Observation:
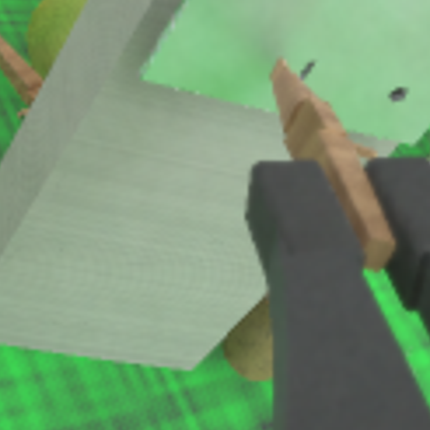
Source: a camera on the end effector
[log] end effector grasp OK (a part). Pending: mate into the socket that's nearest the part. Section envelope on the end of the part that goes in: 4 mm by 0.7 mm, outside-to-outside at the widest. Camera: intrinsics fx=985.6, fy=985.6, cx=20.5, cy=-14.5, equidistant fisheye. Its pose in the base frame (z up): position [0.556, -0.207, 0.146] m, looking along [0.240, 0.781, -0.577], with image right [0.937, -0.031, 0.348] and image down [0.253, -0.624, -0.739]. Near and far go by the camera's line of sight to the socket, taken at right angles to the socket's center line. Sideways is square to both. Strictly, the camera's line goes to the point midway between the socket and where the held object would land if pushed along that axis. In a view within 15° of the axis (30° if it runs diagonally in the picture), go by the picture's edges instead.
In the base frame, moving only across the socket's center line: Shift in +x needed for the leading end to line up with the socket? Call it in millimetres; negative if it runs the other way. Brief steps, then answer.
Move right ≈ 4.6 mm, along [0.72, 0.00, 0.70]
Move away from the camera ≈ 3.9 mm, along [0.70, 0.00, -0.72]
x: 4.6 × 0.72 + 3.9 × 0.7 = 6.0 mm
Answer: 6.0

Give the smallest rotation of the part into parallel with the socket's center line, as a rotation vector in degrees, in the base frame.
[17, 0, 9]

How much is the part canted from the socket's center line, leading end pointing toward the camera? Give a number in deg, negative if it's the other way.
-18

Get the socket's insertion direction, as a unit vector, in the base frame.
[0.00, 1.00, 0.00]

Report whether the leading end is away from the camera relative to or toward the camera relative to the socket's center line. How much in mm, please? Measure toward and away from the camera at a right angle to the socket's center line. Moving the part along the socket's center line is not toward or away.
toward, 3.9 mm

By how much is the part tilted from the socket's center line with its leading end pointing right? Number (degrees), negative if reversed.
-6

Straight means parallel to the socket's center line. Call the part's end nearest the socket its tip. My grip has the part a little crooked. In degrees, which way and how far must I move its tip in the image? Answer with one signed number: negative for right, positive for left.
-6°

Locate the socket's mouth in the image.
(306, 70)

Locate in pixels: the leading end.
(276, 67)

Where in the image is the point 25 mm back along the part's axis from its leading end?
(316, 141)

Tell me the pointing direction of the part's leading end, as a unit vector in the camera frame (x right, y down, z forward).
[0.01, -0.34, 0.94]

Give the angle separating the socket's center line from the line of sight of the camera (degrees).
47°

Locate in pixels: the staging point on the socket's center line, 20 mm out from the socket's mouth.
(337, 160)

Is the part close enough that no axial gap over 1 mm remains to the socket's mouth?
yes

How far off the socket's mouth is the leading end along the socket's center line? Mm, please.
0.7 mm

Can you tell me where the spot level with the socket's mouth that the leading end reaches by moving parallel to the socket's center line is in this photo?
(275, 64)

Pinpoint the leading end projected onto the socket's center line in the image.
(307, 73)
